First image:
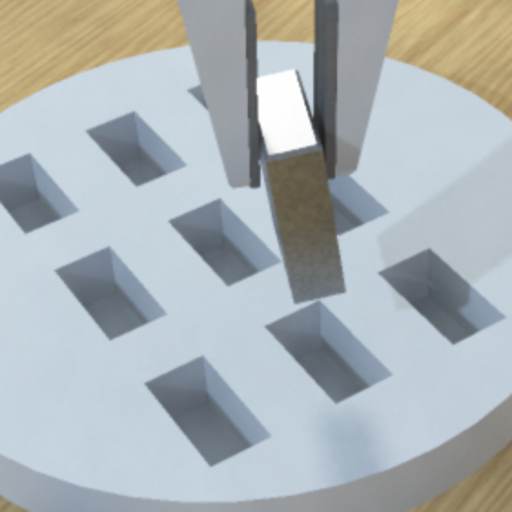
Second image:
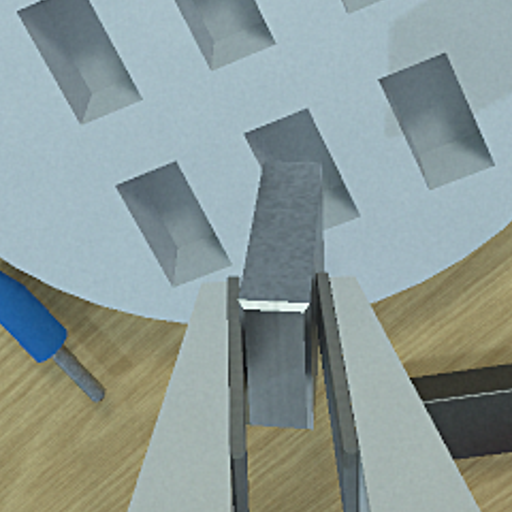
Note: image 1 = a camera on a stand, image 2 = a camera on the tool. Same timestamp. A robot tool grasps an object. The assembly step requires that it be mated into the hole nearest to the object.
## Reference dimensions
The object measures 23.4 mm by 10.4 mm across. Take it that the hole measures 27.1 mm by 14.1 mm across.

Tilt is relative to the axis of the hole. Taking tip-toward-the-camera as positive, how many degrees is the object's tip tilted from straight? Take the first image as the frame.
-3 degrees
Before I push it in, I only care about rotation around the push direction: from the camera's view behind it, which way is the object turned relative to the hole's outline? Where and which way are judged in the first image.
Clockwise
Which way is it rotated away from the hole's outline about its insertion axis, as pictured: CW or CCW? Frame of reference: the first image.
CW
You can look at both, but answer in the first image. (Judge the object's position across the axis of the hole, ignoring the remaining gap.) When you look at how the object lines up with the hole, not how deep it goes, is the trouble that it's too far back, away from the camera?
Yes
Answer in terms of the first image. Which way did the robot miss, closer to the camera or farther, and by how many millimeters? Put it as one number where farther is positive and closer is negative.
+4.2 mm
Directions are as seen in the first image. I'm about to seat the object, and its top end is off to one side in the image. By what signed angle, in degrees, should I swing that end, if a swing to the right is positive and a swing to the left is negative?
6°
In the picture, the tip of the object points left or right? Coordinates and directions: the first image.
right
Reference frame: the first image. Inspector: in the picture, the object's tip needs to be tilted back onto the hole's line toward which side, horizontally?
Left
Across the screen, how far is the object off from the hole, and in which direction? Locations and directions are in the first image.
2.9 mm to the left
